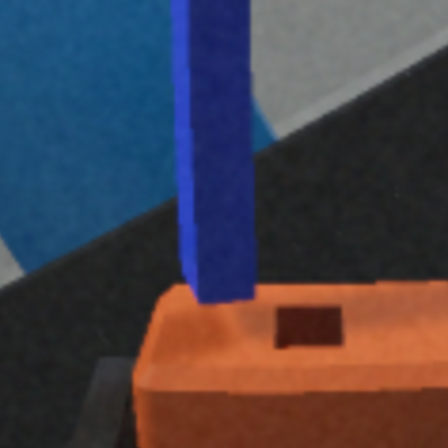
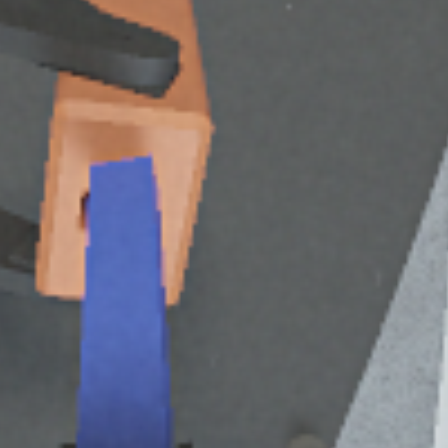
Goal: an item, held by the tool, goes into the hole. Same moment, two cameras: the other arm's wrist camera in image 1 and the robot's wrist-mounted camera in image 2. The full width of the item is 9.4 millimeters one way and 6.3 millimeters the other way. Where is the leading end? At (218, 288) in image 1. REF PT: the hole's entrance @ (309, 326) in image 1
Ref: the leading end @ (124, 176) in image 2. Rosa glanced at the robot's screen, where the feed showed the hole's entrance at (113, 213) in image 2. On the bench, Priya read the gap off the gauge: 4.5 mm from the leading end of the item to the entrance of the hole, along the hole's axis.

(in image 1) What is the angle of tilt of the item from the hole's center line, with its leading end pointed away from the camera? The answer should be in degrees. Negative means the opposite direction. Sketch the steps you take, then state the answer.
If it were straight, the item would be seen about 66° from end-on
It's seen about 66° from end-on
Its rear end leans 66 - 66 = 0°
Answer: 0
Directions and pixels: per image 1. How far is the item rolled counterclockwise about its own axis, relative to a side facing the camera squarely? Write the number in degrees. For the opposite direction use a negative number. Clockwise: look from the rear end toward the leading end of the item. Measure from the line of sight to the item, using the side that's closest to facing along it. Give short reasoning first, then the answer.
Across its leading end, its midline runs from (194, 290) to (242, 285)
Square to the camera, that would run from (193, 288) to (242, 287)
So it's rolled about 12° counterclockwise
Answer: 12
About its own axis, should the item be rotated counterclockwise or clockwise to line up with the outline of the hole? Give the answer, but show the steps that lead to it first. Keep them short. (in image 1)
Across its leading end, its midline runs from (194, 290) to (242, 285)
Matched to the hole, that would run from (193, 287) to (242, 288)
So it's rolled about 18° counterclockwise
Answer: clockwise
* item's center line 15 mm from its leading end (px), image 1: (213, 159)
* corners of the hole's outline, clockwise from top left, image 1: (275, 306), (341, 305), (346, 347), (273, 348)
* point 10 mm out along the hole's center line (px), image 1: (308, 244)
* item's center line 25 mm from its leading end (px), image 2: (125, 276)
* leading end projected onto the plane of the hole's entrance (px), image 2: (124, 160)
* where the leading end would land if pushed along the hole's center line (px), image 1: (219, 324)
